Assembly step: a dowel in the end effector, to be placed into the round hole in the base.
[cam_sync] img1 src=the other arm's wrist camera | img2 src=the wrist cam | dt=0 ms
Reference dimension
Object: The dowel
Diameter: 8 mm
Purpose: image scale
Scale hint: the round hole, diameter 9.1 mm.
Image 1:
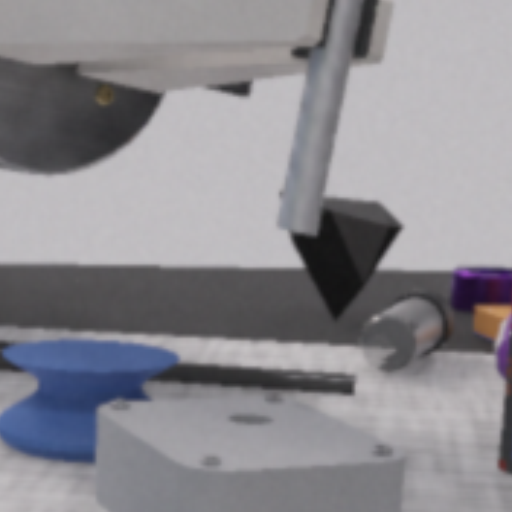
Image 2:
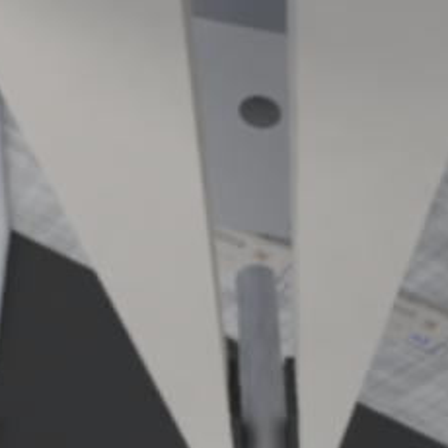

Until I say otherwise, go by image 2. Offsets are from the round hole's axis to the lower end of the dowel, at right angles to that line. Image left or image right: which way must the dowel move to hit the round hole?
Image left
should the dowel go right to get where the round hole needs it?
no
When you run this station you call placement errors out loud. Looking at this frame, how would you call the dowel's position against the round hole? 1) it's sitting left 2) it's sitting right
2
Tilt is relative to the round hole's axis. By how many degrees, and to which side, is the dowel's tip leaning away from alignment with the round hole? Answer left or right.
10 degrees, left
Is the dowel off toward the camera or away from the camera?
away from the camera
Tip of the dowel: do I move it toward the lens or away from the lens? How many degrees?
Toward the lens, 3°
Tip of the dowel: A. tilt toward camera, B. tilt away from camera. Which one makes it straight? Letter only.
A
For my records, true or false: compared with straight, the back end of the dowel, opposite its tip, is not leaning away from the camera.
True
